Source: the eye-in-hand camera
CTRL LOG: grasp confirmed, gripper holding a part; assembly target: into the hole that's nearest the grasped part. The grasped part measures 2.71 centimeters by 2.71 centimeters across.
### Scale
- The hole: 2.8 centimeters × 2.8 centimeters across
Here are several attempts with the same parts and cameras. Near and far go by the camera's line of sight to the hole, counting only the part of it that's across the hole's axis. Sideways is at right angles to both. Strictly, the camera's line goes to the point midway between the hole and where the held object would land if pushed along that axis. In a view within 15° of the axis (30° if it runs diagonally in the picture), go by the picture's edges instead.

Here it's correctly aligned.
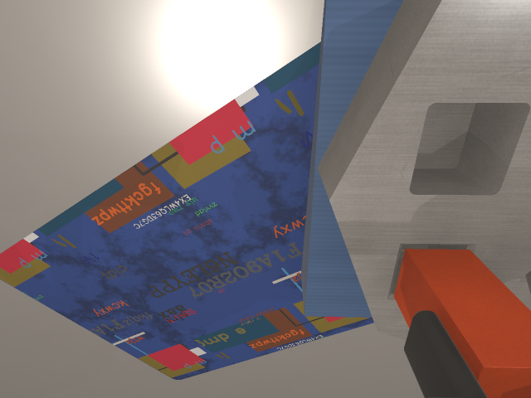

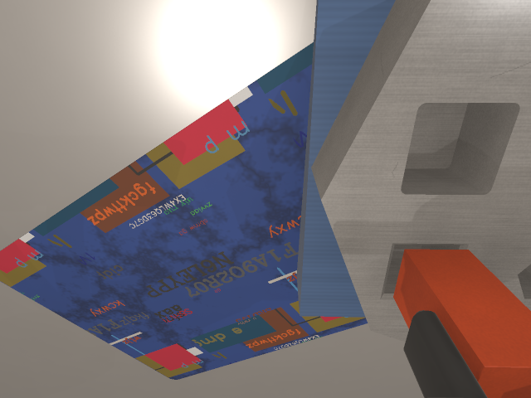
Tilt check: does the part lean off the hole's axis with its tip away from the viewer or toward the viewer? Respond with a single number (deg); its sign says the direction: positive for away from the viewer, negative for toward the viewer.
0

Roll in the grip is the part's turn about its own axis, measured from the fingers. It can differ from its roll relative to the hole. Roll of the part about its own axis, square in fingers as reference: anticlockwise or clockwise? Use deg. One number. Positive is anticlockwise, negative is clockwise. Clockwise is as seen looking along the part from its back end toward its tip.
0

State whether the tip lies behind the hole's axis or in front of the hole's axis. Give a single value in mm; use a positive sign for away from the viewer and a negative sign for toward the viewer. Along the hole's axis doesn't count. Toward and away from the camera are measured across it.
1.9

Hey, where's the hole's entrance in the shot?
(422, 273)

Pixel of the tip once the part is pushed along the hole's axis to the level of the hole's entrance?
(428, 273)
